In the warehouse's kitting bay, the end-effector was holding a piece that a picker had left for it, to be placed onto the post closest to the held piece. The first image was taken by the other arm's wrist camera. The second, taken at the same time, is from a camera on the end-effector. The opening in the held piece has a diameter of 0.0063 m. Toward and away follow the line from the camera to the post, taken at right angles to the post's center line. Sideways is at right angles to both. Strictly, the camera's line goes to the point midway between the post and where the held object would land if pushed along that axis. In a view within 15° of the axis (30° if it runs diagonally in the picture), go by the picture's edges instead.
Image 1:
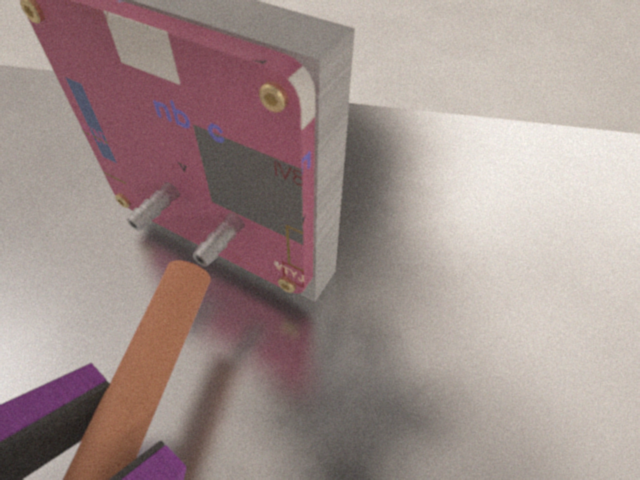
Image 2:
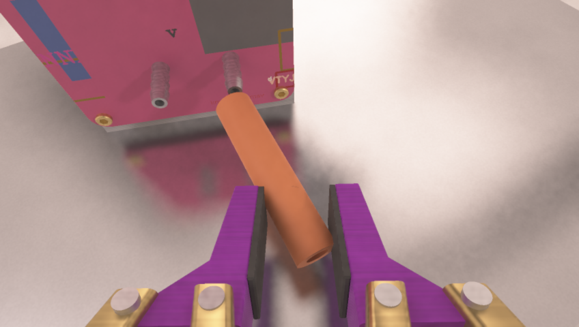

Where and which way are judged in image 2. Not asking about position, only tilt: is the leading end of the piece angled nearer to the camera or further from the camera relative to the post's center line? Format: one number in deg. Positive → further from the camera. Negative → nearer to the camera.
-3

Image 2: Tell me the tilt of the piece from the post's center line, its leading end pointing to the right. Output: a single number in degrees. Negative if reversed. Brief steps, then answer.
Leading end at [233, 105]
50 mm back along its center line: [310, 243]
If it were straight, that would be at [252, 259]
The difference has a component of 60.8 px to the right
At about 4.05 px/mm, that's 60.8 / 4.05 = 15.0 mm
Its tail end leans asin(15.0 / 50) = 17° that way, so its leading end points to the left
=> -17

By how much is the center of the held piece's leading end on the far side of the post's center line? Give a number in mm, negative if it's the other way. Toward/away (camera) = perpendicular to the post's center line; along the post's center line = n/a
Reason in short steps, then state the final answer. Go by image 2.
Image 2: leading end at [233, 105], post at [235, 91]
Image 1: leading end at [189, 272], post at [199, 260]
Let g be the gap along the axis, d the offset away from image 2's camera, and s the offset to the right in image 2
s ≈ -1.2 mm
In image 2 it looks 4.1 mm out along the axis: 0.71 g + 0.71 d + 0.01 s = 4.1
In image 1 it looks 4.0 mm out along the axis: 0.93 g + 0.32 d - 0.17 s = 4.0
Solving: g = 3.2 mm, d = 2.6 mm
=> 2.6

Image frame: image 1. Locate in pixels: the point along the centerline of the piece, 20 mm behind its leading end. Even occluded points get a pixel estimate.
[157, 343]

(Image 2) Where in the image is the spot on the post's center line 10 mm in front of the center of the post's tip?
[238, 115]

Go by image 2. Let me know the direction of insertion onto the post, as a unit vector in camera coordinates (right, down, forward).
[-0.18, -0.83, 0.53]

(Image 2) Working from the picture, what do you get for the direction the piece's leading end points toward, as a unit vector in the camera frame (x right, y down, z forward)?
[-0.46, -0.78, 0.42]

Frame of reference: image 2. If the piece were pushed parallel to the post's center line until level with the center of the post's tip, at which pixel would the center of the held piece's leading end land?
[232, 97]

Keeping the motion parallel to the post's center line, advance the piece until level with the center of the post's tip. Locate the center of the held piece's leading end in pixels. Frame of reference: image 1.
[197, 263]
